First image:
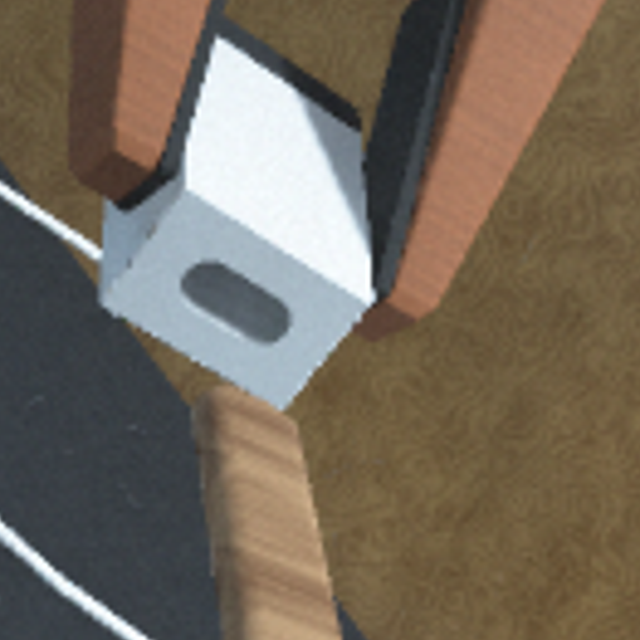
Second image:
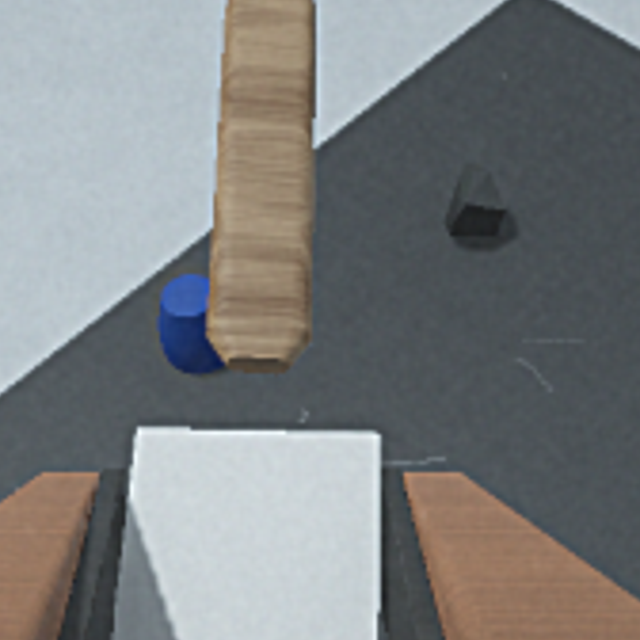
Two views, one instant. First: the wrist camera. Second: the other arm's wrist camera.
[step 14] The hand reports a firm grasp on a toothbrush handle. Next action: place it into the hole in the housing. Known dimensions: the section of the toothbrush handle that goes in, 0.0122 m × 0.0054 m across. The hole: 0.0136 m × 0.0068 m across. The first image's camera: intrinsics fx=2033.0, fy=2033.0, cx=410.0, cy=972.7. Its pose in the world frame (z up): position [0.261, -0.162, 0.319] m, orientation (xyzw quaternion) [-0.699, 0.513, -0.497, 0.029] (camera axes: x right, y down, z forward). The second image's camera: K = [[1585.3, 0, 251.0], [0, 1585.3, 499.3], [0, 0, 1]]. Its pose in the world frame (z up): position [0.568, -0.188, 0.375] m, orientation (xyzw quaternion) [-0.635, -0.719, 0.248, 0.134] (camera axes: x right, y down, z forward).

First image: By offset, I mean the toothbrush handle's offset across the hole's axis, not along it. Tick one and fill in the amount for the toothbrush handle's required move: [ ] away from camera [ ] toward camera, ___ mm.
Toward camera, 1.1 mm

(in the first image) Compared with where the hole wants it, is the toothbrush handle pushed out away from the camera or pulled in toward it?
Pushed out

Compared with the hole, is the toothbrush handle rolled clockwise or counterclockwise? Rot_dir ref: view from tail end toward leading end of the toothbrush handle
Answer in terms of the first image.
counterclockwise

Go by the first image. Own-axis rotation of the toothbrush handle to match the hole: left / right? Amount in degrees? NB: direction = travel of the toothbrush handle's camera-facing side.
right, 6 degrees

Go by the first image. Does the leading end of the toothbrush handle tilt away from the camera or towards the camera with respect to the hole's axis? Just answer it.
away

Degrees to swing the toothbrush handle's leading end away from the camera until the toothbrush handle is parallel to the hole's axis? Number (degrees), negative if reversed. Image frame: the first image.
-6

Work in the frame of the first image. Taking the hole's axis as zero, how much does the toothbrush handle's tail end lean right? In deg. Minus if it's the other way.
5

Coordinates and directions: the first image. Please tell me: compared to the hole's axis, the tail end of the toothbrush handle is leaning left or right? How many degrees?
right, 5 degrees
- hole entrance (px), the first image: (235, 304)
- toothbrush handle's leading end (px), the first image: (241, 405)
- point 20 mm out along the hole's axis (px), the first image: (235, 412)
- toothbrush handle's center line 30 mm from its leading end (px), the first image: (269, 564)
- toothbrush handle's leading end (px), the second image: (258, 365)
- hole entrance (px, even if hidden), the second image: (260, 481)
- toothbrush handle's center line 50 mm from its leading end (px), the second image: (269, 42)
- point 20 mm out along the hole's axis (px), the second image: (269, 343)
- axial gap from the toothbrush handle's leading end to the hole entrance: 17.1 mm
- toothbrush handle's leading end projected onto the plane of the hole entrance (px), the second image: (249, 484)
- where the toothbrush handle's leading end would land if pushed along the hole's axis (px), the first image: (241, 313)
